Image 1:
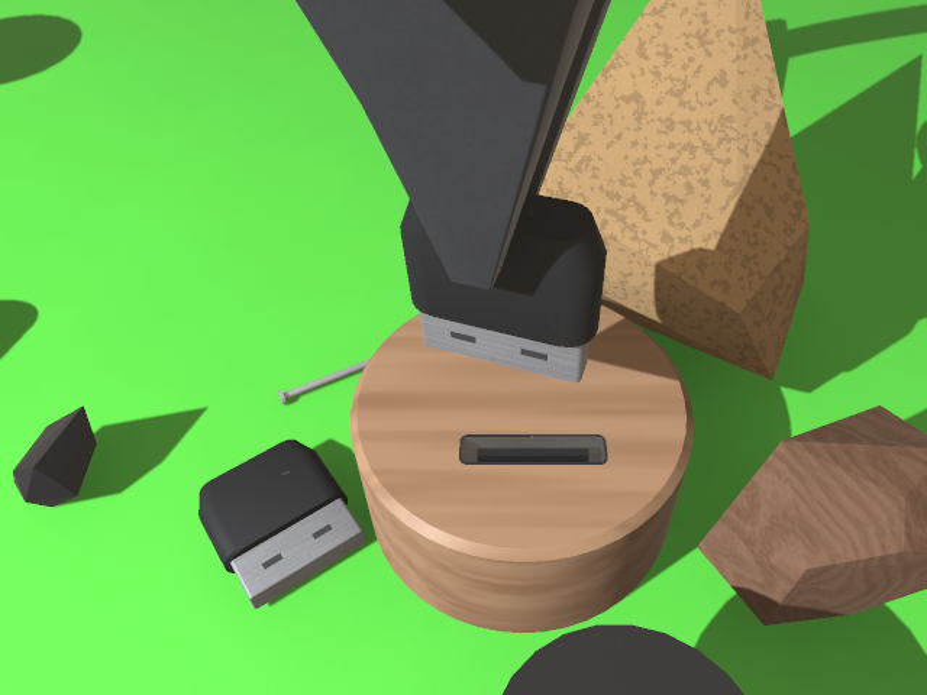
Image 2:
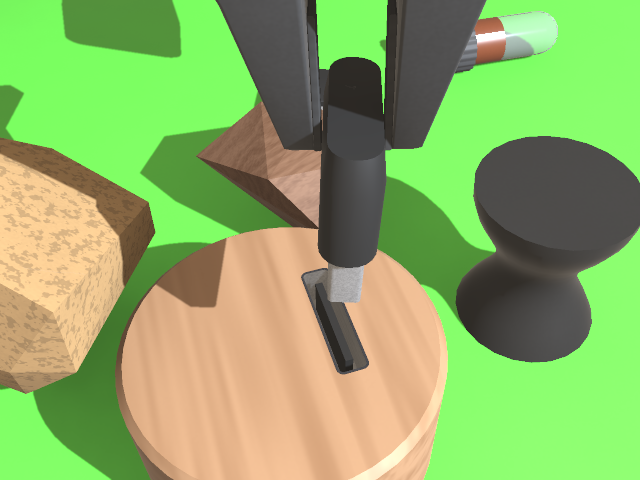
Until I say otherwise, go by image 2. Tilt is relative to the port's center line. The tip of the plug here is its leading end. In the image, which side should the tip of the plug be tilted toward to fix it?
Right
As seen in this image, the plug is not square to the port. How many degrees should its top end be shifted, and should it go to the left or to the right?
3 degrees, to the left
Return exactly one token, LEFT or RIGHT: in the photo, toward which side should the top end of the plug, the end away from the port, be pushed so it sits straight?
LEFT
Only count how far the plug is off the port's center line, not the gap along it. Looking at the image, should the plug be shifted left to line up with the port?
Yes
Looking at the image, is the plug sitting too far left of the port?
No
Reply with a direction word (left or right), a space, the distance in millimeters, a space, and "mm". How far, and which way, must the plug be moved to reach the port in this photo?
left 2.4 mm
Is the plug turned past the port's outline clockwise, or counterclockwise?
clockwise
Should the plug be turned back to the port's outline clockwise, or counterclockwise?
counterclockwise
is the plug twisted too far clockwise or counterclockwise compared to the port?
clockwise
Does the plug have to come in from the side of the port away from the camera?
No
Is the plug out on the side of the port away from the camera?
No
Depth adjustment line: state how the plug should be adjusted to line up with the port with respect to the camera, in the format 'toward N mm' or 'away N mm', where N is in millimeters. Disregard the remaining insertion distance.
away 5.4 mm
